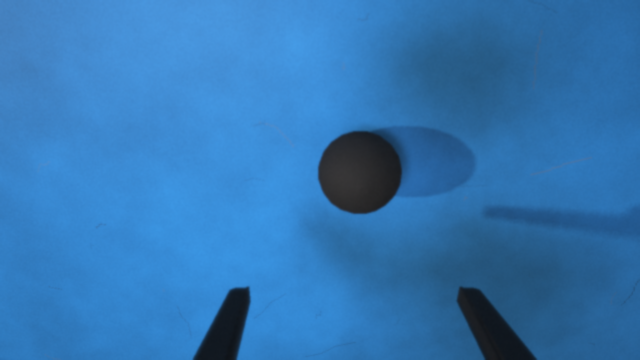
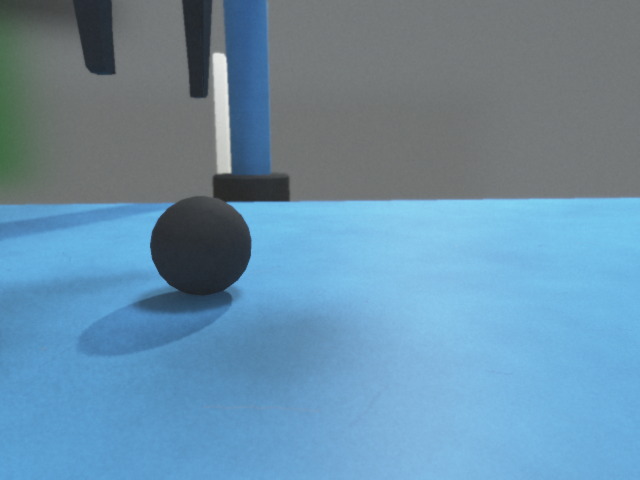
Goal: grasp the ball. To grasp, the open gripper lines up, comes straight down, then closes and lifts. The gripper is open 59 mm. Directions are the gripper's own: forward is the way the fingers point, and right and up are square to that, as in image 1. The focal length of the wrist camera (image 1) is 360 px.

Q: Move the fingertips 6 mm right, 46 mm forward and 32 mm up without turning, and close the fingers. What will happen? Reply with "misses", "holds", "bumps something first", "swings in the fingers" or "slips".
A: slips

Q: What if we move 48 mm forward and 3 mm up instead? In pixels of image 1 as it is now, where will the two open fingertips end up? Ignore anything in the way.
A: (270, 204) and (417, 204)

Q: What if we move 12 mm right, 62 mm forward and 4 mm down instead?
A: (301, 203) and (433, 203)
